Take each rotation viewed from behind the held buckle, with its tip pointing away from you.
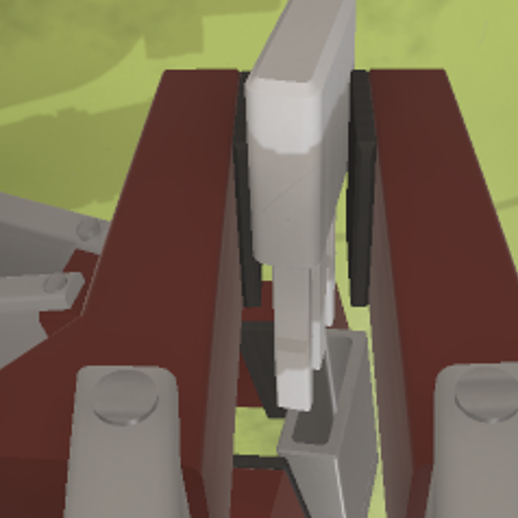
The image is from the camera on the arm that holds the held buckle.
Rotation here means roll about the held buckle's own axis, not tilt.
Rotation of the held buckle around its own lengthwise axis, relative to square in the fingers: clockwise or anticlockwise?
clockwise
